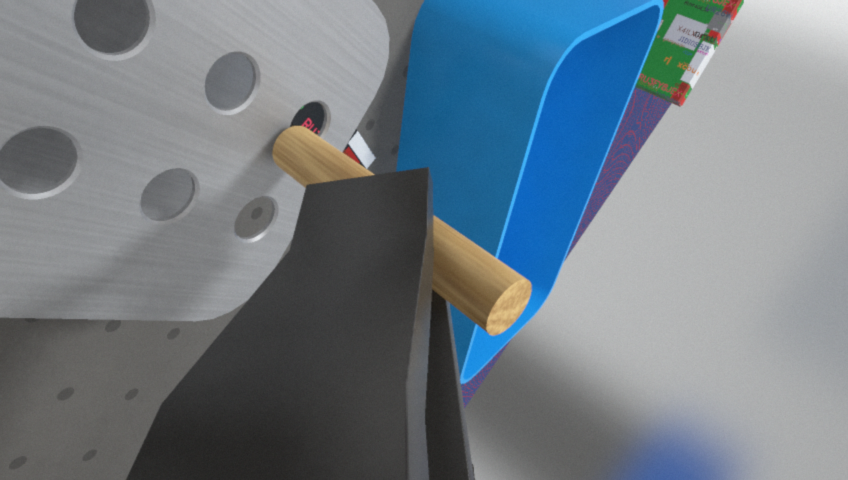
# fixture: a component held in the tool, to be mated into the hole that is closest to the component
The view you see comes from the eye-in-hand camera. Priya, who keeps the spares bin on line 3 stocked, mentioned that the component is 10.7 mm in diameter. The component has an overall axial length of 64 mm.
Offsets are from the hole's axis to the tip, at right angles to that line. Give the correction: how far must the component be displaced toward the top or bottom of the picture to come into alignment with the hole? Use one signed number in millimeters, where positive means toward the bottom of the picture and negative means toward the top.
-6.2 mm
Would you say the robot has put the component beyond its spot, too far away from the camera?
No
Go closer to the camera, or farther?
Farther.
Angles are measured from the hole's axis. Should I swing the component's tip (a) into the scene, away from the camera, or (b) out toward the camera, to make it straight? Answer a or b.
b
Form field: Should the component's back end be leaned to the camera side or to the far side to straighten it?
The back end should be leaned 10° to the far side.
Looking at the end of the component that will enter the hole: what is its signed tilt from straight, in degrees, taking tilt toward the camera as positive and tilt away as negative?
-10°
